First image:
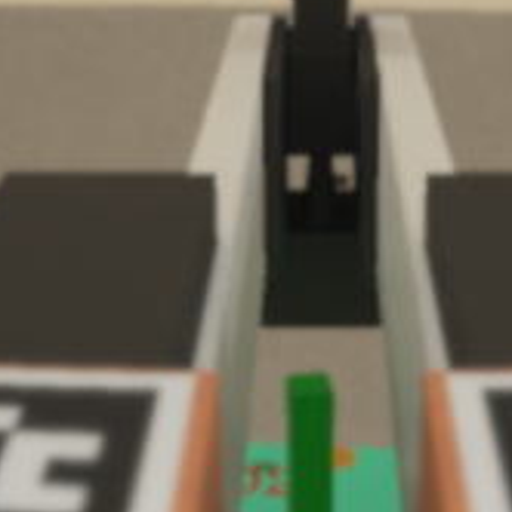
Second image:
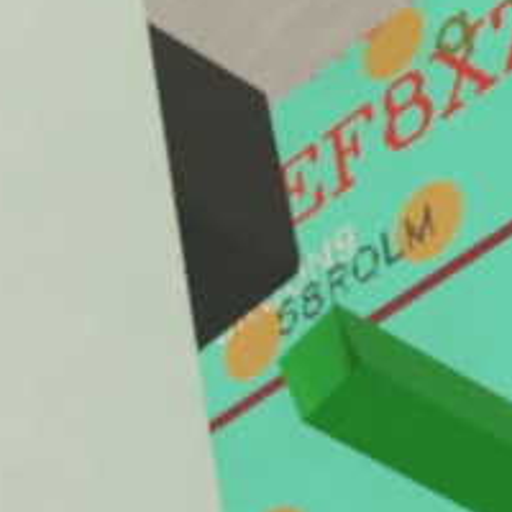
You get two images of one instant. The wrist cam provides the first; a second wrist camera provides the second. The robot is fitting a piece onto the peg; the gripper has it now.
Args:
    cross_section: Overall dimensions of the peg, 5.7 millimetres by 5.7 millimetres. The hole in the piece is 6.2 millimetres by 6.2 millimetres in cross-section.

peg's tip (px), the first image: (309, 383)
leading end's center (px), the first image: (320, 302)
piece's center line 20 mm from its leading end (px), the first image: (320, 161)
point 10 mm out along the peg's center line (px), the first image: (309, 318)
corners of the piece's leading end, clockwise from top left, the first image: (263, 277), (377, 277), (382, 329), (257, 329)
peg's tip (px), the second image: (318, 361)
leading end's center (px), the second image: (197, 247)
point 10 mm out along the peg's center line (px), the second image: (201, 297)
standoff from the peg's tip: 11 mm
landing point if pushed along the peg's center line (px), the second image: (327, 320)
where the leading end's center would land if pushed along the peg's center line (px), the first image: (319, 374)

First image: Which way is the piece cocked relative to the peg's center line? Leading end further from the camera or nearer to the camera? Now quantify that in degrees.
0°

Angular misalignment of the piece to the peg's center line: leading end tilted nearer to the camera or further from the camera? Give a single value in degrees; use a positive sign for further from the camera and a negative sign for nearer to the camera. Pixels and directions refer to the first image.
0

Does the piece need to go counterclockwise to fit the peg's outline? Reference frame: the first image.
Yes

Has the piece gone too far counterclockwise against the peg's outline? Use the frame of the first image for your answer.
No

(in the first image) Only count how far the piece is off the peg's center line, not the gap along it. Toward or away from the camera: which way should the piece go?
Toward the camera
